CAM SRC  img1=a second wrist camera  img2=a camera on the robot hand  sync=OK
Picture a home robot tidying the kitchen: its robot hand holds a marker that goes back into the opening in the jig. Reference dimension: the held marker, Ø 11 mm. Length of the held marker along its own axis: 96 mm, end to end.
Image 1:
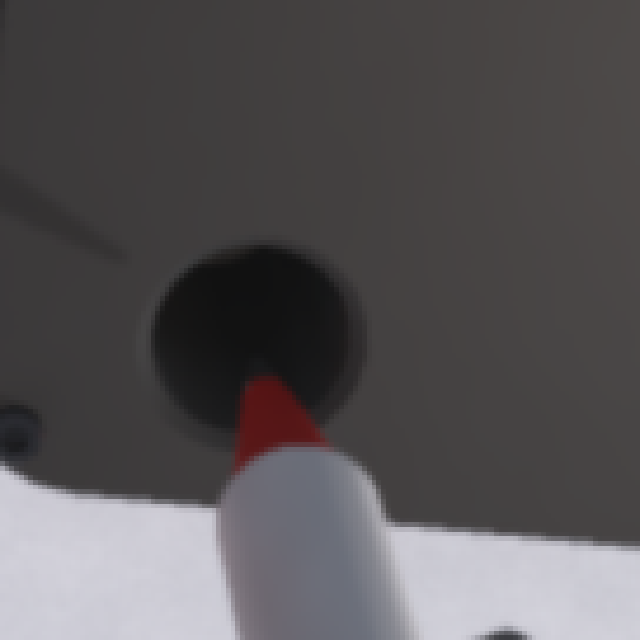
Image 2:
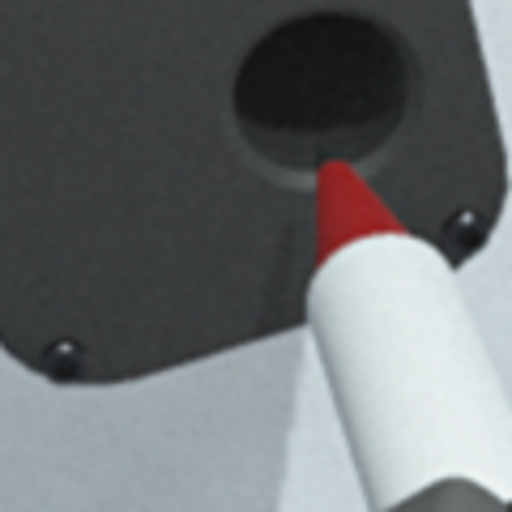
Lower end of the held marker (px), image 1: (256, 362)
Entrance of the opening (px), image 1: (252, 347)
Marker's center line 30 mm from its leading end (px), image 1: (308, 561)
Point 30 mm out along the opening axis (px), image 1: (302, 536)
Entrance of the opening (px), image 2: (323, 100)
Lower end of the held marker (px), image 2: (321, 144)
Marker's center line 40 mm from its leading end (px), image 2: (428, 424)
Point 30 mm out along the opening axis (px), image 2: (396, 283)
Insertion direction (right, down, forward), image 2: [-0.21, -0.65, 0.73]
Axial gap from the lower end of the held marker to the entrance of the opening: 6.1 mm
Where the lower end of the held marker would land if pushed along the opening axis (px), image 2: (309, 111)
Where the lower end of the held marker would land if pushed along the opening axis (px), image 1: (247, 328)
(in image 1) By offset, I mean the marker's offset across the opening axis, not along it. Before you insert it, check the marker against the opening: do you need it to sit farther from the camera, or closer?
Farther
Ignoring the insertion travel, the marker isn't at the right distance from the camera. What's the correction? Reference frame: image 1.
Move it farther from the camera.
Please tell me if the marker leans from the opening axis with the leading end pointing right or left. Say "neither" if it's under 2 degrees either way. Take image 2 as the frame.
neither
